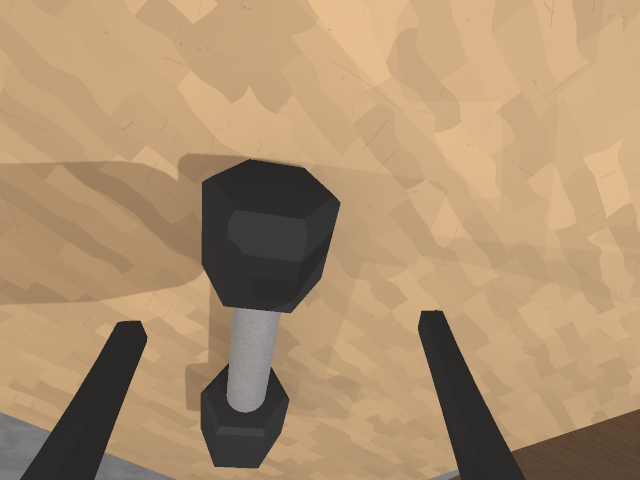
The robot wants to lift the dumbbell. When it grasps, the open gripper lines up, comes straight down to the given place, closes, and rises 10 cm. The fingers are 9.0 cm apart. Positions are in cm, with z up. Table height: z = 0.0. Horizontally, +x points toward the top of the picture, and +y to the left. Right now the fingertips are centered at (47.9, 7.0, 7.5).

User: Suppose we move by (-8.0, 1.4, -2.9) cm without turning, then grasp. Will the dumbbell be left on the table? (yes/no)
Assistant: yes

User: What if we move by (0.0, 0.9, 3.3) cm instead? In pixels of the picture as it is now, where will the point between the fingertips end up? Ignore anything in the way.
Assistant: (241, 424)

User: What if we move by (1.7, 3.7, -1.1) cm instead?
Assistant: (166, 264)
